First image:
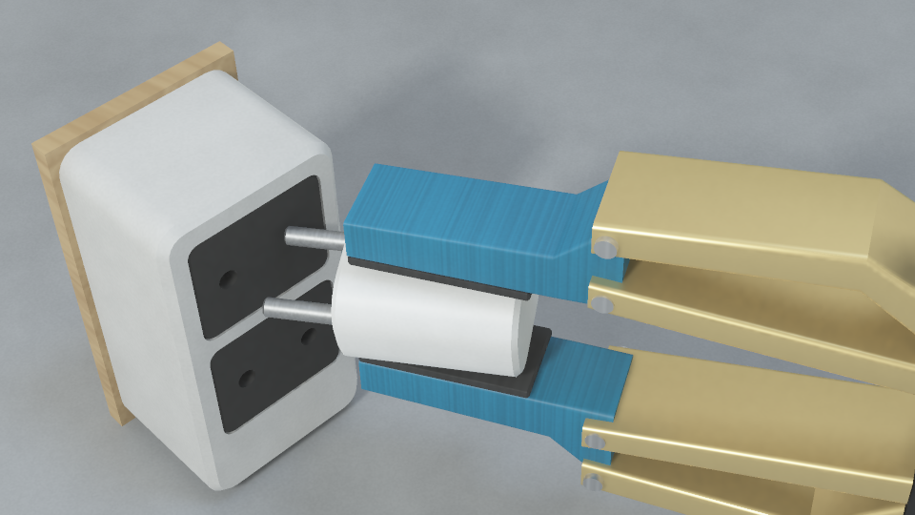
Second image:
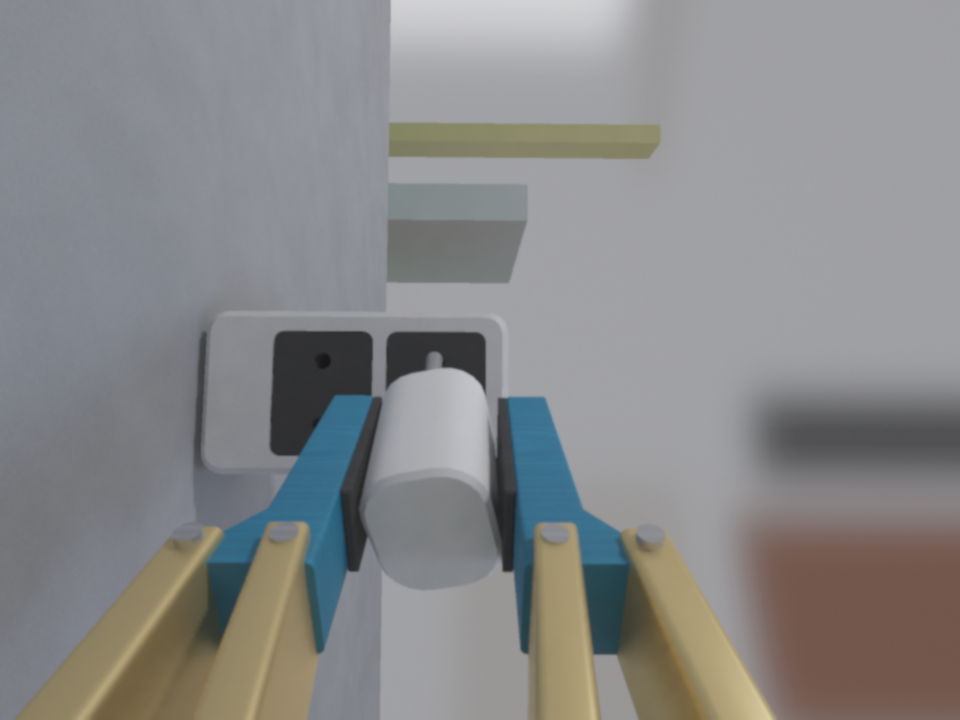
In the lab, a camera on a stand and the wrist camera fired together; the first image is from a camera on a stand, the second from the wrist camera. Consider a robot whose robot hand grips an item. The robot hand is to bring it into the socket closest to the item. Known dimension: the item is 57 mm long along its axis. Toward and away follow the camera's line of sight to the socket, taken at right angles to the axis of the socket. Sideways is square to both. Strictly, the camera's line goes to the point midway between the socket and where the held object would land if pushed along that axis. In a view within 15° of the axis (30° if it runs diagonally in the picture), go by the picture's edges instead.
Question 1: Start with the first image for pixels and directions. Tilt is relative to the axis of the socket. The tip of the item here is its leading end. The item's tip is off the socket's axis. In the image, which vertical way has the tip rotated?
Down
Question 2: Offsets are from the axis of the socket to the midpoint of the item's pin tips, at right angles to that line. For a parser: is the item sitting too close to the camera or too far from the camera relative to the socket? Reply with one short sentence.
It is too close to the camera.
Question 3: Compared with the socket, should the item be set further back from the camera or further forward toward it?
Further back
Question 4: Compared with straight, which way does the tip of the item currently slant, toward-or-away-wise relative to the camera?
Toward the camera
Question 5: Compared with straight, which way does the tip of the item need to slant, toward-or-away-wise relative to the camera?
Away from the camera
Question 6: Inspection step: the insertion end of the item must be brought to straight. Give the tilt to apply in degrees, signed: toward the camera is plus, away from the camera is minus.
-17°
